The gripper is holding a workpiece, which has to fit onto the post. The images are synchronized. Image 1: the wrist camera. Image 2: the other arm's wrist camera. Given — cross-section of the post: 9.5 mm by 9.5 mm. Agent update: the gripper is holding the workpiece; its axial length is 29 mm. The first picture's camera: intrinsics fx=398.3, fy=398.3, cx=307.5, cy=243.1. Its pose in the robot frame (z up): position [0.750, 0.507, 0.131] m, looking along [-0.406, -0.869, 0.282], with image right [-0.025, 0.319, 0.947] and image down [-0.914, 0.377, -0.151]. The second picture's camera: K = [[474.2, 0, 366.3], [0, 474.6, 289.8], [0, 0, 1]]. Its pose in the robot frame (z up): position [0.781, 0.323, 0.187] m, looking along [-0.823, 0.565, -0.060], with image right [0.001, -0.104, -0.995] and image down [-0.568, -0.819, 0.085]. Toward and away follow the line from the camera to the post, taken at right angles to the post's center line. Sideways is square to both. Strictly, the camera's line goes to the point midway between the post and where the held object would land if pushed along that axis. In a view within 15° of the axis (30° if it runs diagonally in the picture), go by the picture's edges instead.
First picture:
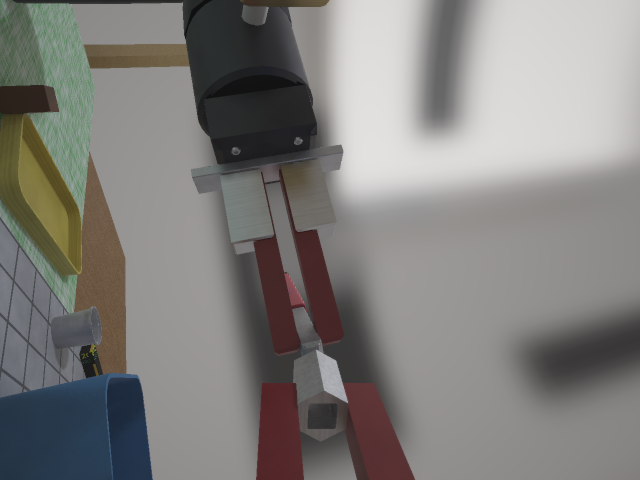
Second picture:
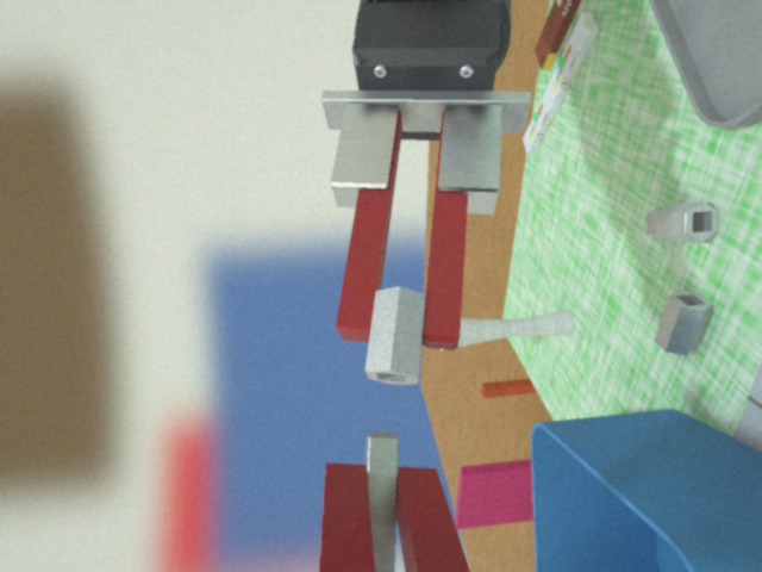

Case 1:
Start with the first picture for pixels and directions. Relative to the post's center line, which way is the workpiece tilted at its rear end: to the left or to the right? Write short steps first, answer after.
Leading end at (314,371)
20 mm back along its center line: (319,400)
If it were straight, that would be at (323,394)
The difference has a component of 6.0 px to the left
At about 2.8 px/mm, that's 6.0 / 2.8 = 2.1 mm
Its rear end leans asin(2.1 / 20) = 6° that way, so its leading end points to the right
Final answer: Left
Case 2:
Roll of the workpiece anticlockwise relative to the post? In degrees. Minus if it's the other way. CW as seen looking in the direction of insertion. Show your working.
Across its leading end, its midline runs from (293,371) to (335,371)
Matched to the post, that would run from (293,375) to (335,367)
So it's rolled about 12° clockwise
Final answer: -12
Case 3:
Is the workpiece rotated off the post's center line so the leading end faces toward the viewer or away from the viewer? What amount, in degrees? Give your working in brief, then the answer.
If it were straight, the workpiece would be seen about 26° from end-on
It's seen about 31° from end-on
Its rear end leans 31 - 26 = 5° away from the viewer, so its leading end points toward the viewer
Final answer: Toward, 5°
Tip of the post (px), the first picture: (313,353)
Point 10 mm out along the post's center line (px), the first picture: (317,362)
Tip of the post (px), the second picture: (382,431)
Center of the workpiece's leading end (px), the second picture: (392,377)
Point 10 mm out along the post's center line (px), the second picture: (383,399)
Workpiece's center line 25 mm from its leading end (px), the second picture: (400,307)
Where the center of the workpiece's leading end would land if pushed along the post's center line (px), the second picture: (390,432)
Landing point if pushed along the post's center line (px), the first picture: (308,355)
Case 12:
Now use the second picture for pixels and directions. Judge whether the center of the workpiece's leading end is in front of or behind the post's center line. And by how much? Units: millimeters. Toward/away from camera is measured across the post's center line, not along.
Behind, 0.6 mm
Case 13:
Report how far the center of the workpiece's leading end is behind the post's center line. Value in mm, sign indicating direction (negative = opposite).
0.6
